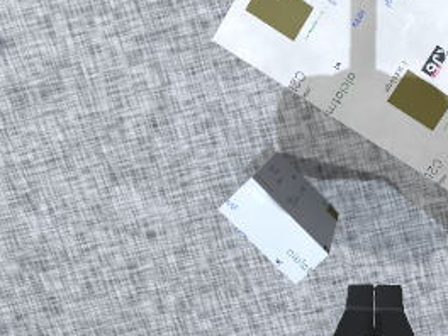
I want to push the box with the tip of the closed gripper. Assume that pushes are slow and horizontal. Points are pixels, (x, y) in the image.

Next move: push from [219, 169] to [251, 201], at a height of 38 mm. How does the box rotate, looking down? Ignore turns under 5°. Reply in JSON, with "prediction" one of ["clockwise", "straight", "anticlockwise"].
{"prediction": "anticlockwise"}
